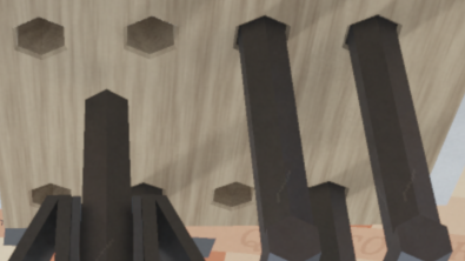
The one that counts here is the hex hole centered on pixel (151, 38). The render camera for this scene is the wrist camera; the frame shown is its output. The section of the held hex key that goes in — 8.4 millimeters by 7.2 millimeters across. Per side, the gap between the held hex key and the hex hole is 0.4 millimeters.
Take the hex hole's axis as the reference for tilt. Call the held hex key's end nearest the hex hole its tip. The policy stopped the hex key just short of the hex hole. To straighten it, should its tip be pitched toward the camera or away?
Its tip should be pitched toward the camera.

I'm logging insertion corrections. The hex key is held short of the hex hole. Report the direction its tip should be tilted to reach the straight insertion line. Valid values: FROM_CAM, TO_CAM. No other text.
TO_CAM

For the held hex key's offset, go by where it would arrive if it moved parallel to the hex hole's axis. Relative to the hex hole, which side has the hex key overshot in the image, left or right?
Left

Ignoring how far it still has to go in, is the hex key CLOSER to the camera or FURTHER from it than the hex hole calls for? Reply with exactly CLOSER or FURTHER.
FURTHER

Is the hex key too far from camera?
Yes
